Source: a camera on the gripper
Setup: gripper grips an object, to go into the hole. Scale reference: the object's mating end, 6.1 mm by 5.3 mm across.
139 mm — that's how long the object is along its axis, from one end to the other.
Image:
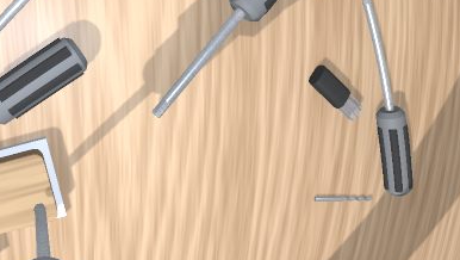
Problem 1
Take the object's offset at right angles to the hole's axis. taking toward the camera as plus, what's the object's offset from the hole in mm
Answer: +4.0 mm
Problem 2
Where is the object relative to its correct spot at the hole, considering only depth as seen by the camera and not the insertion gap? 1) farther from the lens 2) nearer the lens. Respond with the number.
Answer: 2
